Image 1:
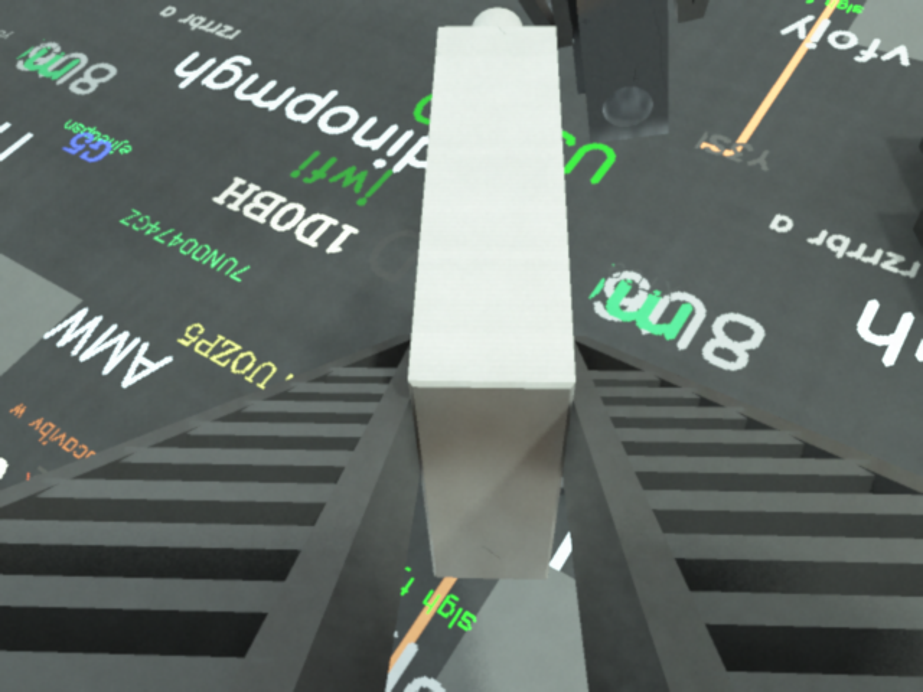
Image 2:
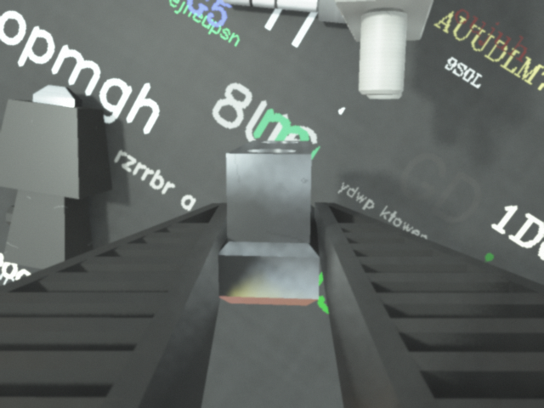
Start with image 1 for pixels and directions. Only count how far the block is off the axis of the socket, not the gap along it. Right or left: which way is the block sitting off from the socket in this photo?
left
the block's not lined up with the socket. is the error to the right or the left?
to the left
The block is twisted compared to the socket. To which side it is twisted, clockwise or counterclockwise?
Clockwise
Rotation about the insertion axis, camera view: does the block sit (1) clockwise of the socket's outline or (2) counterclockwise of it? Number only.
1
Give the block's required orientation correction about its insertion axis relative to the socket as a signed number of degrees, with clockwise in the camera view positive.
-9.6°
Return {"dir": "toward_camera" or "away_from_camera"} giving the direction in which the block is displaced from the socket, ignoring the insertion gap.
{"dir": "away_from_camera"}
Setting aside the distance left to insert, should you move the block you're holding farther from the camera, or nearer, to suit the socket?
Nearer
